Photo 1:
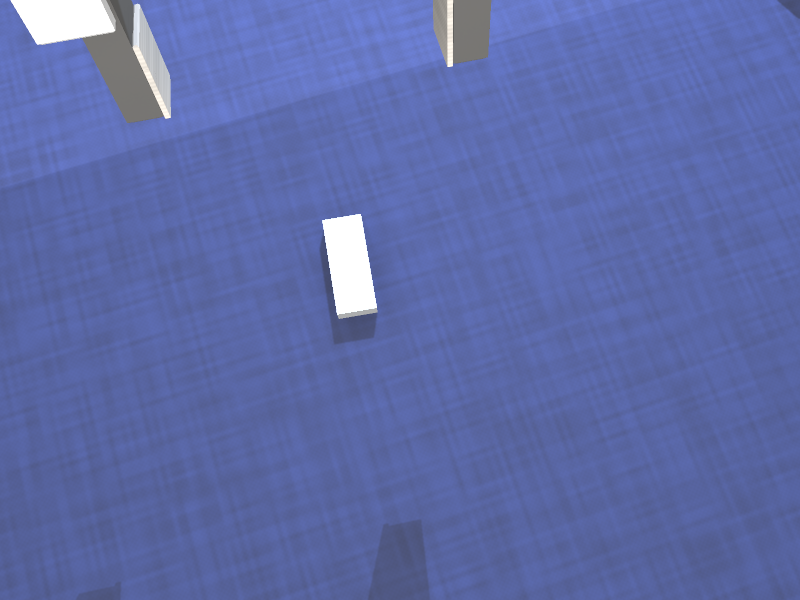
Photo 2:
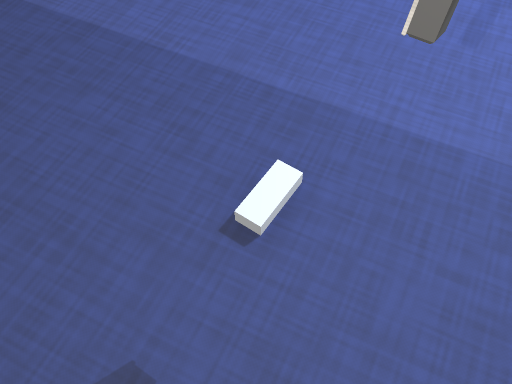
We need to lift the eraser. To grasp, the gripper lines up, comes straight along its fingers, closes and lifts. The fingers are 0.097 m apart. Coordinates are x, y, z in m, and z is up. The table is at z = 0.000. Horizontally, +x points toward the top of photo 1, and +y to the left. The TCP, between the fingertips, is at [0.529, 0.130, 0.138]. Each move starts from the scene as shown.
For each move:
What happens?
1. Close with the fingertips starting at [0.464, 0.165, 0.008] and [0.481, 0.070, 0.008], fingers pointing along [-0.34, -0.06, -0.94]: It's held firmly, and lifts cleanly.
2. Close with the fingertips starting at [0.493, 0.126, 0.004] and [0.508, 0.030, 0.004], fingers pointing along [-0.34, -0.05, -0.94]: A finger hits the eraser on the way in.
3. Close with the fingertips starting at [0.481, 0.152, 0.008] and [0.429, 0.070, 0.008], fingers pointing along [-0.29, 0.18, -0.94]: A finger catches its edge, and pushes it aside.
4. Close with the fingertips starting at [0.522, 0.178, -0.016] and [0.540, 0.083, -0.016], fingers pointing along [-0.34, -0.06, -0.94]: A finger hits the table on the way in.
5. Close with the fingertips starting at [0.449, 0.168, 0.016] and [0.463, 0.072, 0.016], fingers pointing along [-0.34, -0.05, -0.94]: The fingers miss it, and close on air.
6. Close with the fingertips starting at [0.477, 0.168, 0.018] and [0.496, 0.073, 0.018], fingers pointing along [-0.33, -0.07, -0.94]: The fingers miss it, and close on air.
